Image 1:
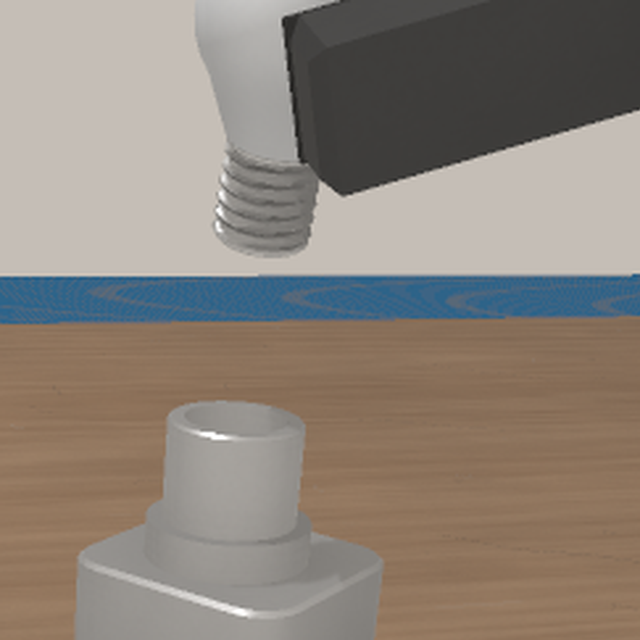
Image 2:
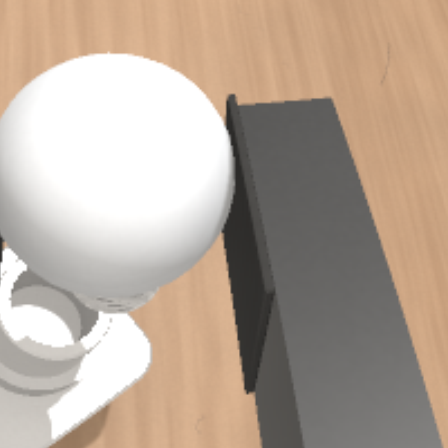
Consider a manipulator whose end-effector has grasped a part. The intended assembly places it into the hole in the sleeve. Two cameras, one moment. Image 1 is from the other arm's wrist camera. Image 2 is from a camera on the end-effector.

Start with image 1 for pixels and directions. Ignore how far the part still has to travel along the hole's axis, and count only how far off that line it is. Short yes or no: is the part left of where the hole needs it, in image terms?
No
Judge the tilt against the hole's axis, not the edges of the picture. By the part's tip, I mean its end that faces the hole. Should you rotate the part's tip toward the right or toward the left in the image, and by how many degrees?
Toward the right, 5°
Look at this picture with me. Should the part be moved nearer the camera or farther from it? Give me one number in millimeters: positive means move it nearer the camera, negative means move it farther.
+3.4 mm
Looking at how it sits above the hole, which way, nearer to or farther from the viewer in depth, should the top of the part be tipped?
Away from the viewer
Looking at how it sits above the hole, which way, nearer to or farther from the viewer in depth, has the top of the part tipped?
Toward the viewer
